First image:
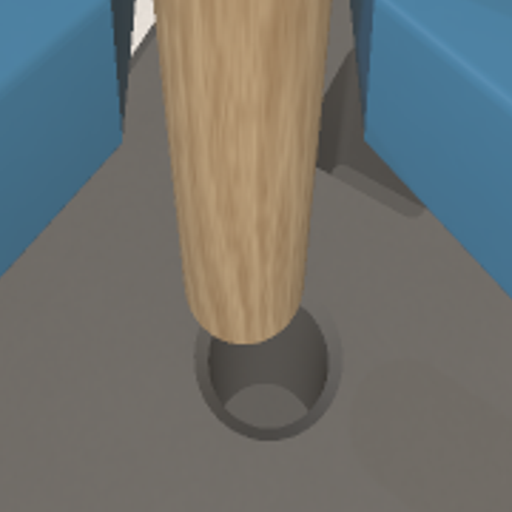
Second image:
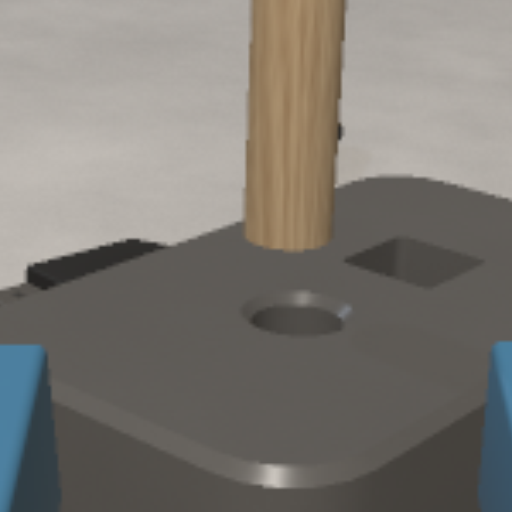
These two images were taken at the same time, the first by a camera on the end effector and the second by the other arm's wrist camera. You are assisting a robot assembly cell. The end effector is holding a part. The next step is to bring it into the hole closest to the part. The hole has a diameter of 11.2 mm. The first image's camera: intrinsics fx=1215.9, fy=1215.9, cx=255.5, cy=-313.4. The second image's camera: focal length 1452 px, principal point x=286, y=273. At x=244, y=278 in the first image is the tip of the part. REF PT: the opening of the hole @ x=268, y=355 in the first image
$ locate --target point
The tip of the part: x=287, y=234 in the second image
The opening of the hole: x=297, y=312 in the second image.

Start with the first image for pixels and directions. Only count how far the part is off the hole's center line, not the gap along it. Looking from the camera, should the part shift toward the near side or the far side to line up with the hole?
Near side
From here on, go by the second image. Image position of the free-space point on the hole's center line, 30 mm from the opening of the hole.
x=310, y=67
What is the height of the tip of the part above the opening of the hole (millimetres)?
8.4
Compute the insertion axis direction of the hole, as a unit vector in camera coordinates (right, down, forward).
[-0.04, 0.93, 0.36]
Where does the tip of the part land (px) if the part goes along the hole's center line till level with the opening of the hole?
x=284, y=298
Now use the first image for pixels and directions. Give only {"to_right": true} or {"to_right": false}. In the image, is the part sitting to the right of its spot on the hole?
{"to_right": false}
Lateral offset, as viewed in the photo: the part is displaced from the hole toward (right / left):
Left
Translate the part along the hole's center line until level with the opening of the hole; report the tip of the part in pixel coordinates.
x=244, y=309
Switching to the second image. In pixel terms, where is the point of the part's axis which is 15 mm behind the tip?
x=293, y=114
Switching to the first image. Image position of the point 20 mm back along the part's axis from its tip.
x=243, y=190
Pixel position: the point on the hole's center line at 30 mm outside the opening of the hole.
x=273, y=235
